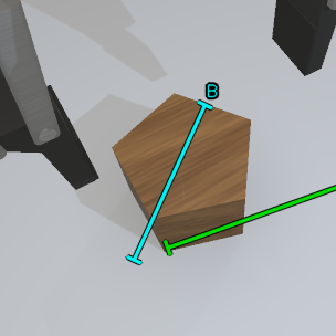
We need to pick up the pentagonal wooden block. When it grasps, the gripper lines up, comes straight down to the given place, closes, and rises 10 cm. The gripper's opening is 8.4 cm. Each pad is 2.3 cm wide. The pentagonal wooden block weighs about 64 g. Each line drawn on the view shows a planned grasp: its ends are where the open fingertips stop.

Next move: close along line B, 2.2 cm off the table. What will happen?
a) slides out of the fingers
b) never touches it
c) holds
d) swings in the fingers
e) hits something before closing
c
